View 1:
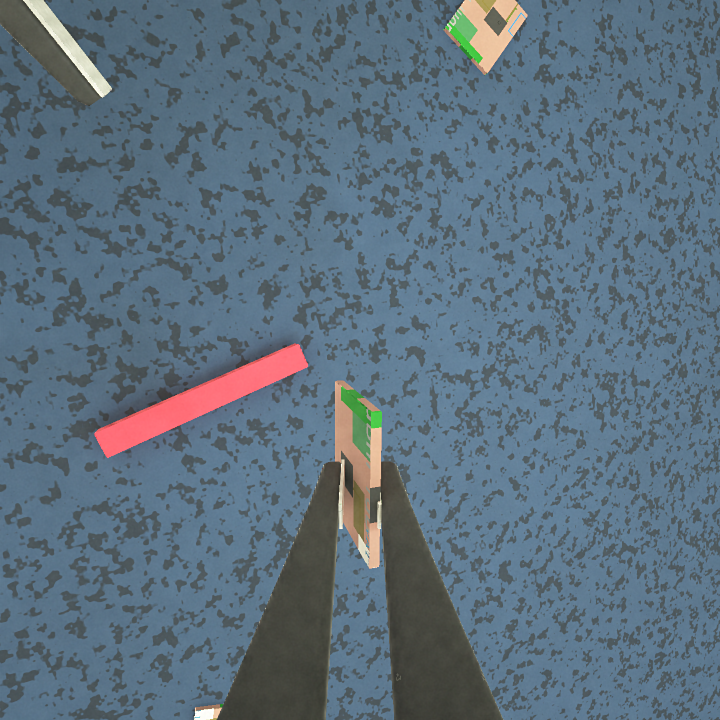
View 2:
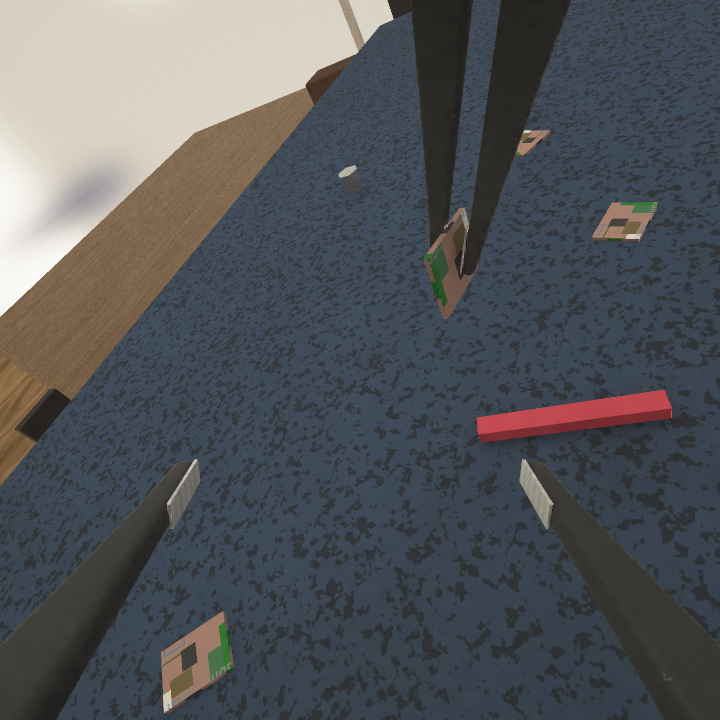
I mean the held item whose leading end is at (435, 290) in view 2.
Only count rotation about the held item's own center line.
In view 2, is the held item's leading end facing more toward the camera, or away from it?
toward

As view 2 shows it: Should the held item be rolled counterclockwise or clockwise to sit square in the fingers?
clockwise
